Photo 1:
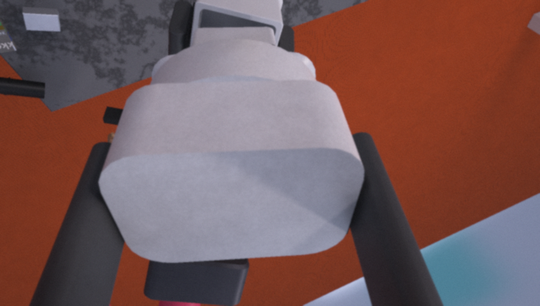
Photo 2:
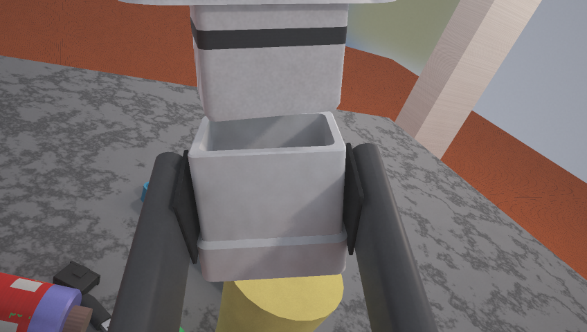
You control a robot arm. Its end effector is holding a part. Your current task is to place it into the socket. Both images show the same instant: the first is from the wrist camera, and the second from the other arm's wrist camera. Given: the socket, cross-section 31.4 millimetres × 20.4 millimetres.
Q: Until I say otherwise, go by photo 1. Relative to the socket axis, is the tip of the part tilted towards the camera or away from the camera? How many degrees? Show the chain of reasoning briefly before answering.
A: If it were straight, the part would be seen about 27° from end-on
It's seen about 28° from end-on
Its rear end leans 28 - 27 = 1° away from the camera, so its tip points towards the camera
=> towards, 1°

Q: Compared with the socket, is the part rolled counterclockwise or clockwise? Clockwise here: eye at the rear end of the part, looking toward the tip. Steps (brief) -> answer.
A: Across its tip, its midline runs from [198, 50] to [270, 49]
Matched to the socket, that would run from [198, 42] to [269, 56]
So it's rolled about 14° counterclockwise
=> counterclockwise

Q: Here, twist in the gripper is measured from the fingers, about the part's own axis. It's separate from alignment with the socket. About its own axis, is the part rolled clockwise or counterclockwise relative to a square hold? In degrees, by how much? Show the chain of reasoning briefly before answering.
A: Across its tip, its midline runs from [198, 50] to [270, 49]
Square in the fingers, that would run from [198, 50] to [270, 49]
So it's rolled about 0°
=> 0°

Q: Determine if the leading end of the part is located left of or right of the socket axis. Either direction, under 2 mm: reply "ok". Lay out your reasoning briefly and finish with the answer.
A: Tip at [234, 49], socket at [234, 40]
Gap along the axis ≈ 7.6 mm
Pushed straight in, it lands at [235, 41]
Its miss has a component of 0.4 px right
Scale that way ≈ 2.4 px/mm
Offset = 0.4 / 2.4 = 0.2 mm
=> ok

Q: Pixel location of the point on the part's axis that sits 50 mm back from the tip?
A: [236, 130]

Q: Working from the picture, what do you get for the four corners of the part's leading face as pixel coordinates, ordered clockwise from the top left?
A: [195, 28], [271, 26], [270, 69], [200, 71]

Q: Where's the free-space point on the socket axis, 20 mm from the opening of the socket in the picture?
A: [233, 64]

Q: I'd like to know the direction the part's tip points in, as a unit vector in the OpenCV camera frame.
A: [-0.08, -0.70, 0.71]

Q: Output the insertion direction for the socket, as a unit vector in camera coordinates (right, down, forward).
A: [-0.04, -0.69, 0.73]

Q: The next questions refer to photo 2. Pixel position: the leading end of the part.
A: [266, 101]

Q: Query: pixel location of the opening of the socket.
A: [267, 130]

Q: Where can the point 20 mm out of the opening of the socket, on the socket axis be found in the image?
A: [262, 48]

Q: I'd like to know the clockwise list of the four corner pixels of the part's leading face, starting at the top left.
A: [200, 93], [311, 85], [338, 110], [209, 122]

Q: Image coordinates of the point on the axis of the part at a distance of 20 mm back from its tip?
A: [265, 13]

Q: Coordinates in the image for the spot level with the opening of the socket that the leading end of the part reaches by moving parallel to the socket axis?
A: [268, 130]
